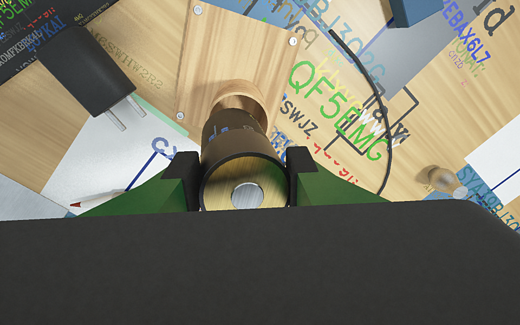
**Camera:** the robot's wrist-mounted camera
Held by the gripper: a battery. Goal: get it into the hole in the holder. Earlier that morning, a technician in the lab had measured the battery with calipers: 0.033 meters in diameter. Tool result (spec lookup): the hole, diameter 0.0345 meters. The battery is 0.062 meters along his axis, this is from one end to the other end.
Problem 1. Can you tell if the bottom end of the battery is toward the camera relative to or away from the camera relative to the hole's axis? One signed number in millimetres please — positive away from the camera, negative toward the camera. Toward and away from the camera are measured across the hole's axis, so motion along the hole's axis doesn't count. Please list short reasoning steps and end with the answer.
Tip at [232, 137], hole at [238, 124]
Gap along the axis ≈ 12.3 mm
Pushed straight in, it lands at [233, 130]
Its miss has a component of 6.1 px away from the camera
Scale that way ≈ 1.63 px/mm
Offset = 6.1 / 1.63 = 3.7 mm
So: 3.7

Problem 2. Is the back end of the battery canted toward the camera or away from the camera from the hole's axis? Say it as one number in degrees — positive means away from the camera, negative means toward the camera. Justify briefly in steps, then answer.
Tip at [232, 137]
50 mm back along its center line: [243, 180]
If it were straight, that would be at [227, 183]
The difference has a component of 3.5 px toward the camera
At about 2.27 px/mm, that's 3.5 / 2.27 = 1.5 mm
Its back end leans asin(1.5 / 50) = 2° that way, so its tip points away from the camera
So: -2

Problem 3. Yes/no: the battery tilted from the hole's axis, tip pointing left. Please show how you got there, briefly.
Tip at [232, 137]
50 mm back along its center line: [243, 180]
If it were straight, that would be at [227, 183]
The difference has a component of 15.1 px right
At about 2.63 px/mm, that's 15.1 / 2.63 = 5.7 mm
Its back end leans asin(5.7 / 50) = 7° that way, so its tip points left
So: Yes
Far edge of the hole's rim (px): [236, 151]
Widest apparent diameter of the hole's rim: 59 px
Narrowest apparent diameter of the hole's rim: 56 px
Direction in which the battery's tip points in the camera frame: [-0.19, -0.41, 0.89]
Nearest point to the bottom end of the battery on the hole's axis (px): [238, 131]
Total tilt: 7°
